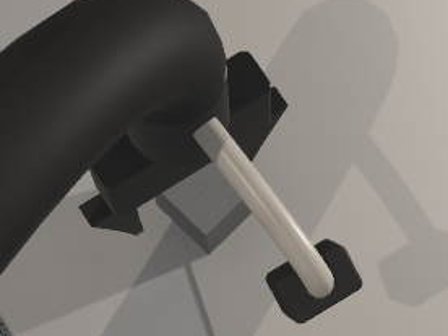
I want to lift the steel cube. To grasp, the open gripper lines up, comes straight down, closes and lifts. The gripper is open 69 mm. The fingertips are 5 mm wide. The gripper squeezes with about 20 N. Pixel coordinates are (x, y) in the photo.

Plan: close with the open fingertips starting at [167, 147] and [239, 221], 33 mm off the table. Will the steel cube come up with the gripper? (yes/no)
yes
